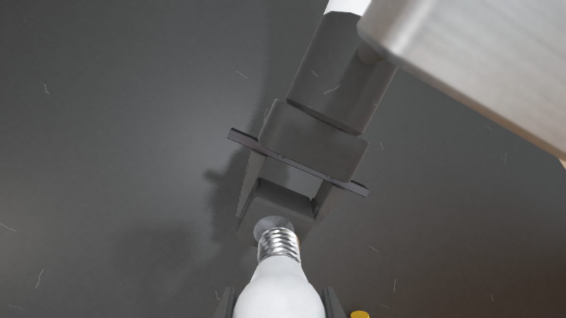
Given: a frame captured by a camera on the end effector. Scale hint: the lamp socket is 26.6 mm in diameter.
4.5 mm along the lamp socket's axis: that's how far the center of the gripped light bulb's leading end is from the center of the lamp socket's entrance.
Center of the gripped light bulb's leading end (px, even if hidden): (278, 242)
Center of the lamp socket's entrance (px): (274, 232)
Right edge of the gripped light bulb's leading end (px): (297, 242)
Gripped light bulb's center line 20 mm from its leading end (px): (278, 265)
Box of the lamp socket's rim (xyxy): [253, 215, 294, 248]
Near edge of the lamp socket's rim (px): (274, 215)
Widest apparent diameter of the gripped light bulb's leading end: 37 px
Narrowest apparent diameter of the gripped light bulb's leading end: 29 px
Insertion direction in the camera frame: [-0.01, -0.38, 0.92]
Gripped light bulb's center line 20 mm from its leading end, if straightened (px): (278, 265)
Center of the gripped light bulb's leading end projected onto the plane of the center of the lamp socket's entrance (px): (278, 237)
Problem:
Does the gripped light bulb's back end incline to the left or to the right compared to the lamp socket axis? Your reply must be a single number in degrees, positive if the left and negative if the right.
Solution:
0
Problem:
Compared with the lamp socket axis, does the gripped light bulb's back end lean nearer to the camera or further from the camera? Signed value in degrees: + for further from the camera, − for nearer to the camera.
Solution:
0
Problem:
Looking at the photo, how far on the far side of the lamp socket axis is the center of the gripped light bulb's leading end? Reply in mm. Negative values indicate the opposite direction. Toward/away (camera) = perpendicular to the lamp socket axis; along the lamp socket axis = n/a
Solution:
3.9
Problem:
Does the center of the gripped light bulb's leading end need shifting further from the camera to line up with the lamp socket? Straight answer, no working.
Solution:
No
